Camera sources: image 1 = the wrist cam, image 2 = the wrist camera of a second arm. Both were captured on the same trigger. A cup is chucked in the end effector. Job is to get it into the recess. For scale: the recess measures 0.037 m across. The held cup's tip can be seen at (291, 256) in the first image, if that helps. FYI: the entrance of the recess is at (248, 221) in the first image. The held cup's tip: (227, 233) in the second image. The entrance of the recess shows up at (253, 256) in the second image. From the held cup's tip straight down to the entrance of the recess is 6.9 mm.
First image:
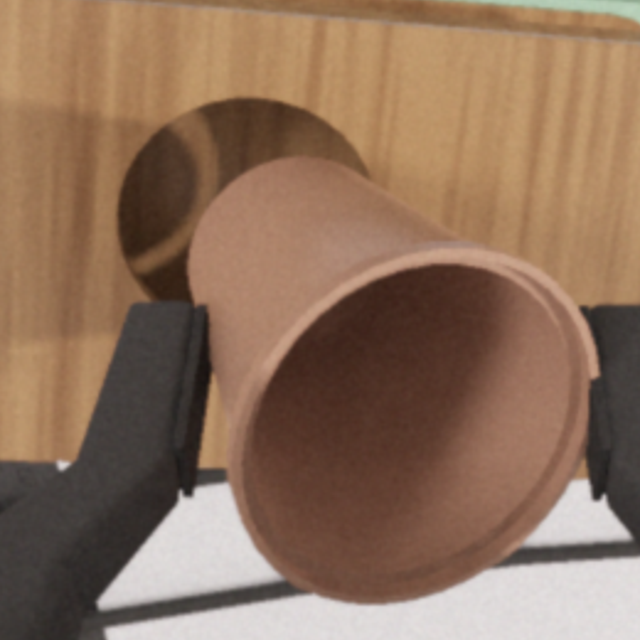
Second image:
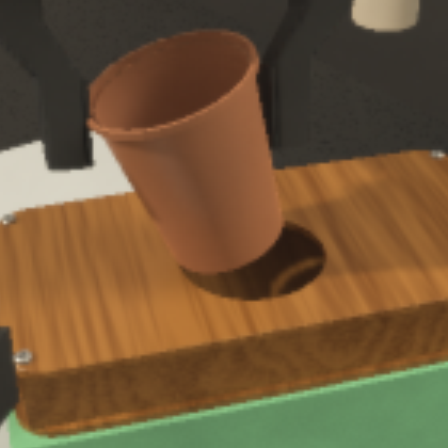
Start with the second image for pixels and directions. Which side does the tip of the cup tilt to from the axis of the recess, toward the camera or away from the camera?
Away
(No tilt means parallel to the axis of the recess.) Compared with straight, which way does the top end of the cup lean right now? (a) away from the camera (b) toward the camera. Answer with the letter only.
b
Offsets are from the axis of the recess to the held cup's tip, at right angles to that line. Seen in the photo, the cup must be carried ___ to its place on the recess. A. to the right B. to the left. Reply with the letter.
A
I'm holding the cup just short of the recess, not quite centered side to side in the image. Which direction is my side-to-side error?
Leftward.
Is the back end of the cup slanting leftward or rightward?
It slants leftward.
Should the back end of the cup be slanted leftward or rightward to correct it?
It should be slanted rightward.
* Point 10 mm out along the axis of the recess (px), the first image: (248, 250)
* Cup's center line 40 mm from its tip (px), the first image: (402, 402)
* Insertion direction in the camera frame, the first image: [-0.09, -0.29, 0.95]
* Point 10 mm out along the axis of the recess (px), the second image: (252, 222)
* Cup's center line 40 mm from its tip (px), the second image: (176, 101)
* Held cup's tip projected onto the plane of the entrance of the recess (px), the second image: (228, 256)
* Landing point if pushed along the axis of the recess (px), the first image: (290, 235)
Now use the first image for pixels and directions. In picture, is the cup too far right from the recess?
Yes
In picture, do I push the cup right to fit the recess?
No
